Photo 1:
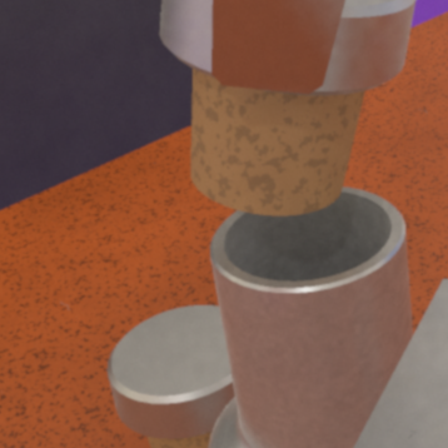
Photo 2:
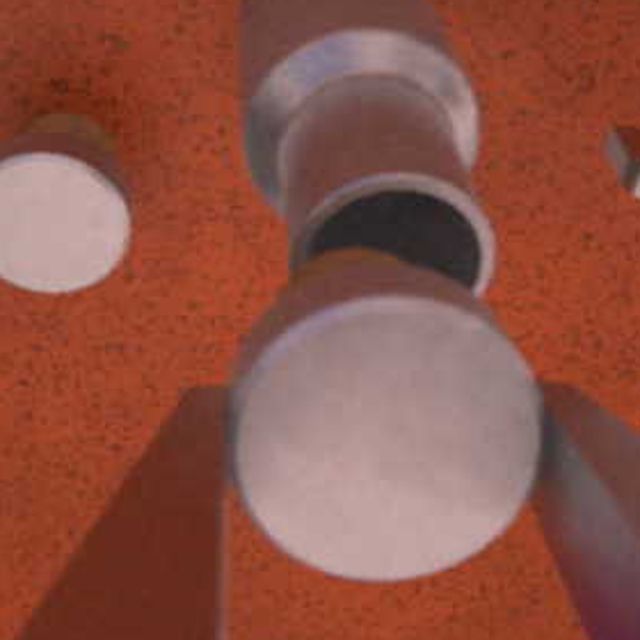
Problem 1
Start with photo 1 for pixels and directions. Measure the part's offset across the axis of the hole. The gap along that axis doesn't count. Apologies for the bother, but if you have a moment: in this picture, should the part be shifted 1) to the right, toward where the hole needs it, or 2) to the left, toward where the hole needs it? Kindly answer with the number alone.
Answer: 1

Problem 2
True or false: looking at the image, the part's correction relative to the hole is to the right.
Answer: True

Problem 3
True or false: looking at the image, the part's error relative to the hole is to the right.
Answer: False

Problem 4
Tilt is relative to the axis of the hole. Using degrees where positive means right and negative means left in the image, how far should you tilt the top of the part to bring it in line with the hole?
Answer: -13°

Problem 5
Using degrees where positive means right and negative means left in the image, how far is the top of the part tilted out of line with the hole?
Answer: 13°

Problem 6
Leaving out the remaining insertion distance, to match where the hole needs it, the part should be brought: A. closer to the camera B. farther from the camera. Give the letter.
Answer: A

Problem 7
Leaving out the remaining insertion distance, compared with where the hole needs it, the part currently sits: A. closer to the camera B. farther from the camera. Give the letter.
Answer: B

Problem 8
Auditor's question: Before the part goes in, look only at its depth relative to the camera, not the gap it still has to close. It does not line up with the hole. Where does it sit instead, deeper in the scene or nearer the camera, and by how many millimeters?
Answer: Deeper in the scene, 5.4 mm
